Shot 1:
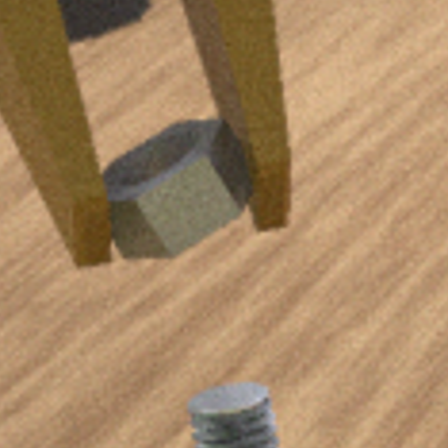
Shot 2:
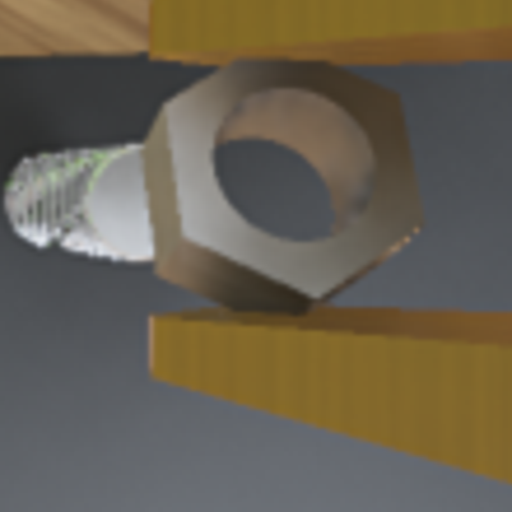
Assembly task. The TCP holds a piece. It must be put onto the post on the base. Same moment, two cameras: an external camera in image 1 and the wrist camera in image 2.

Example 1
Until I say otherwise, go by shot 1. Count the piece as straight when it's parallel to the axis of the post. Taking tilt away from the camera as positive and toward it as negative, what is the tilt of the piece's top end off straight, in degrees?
-6°
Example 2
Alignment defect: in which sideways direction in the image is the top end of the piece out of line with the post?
Left
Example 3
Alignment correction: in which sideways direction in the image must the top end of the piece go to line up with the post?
Right
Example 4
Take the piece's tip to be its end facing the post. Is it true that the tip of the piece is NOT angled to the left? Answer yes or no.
yes
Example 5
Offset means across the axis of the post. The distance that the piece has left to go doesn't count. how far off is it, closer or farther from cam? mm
farther, 2 mm
